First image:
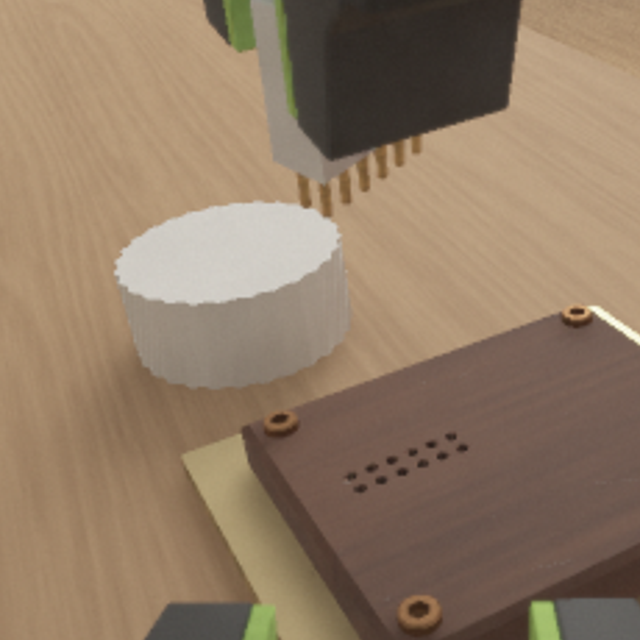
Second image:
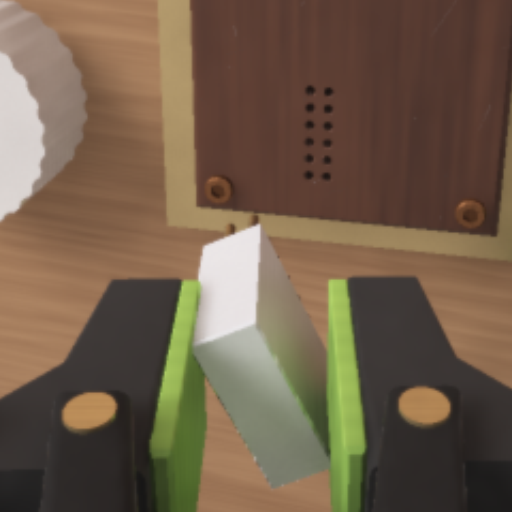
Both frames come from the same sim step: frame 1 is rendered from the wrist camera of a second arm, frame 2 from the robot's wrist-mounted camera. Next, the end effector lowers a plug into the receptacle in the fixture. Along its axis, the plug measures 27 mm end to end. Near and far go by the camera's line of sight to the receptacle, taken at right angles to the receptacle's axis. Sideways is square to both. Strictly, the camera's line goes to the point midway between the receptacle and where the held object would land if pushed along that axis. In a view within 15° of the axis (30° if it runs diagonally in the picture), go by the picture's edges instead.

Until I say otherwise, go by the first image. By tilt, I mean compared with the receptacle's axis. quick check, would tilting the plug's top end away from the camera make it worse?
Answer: no
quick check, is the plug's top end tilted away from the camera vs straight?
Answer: no
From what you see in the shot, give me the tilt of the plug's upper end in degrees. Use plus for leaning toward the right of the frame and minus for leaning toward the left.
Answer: 3°
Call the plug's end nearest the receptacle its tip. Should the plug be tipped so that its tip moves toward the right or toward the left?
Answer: Its tip should move toward the right.
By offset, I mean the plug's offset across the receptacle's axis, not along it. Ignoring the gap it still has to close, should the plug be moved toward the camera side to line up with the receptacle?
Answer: No
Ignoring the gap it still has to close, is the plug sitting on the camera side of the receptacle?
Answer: Yes
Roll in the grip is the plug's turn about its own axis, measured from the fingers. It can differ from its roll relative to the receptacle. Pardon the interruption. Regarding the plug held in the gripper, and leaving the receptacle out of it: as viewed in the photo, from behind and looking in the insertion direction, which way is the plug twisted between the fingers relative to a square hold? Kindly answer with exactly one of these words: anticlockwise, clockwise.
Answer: anticlockwise
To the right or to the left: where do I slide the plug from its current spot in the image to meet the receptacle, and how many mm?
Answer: To the right, 1 mm
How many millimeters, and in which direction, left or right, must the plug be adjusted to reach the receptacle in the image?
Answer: 1 mm, right
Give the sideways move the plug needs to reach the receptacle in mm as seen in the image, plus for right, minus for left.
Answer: +1 mm
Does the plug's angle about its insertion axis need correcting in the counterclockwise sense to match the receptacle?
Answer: No.
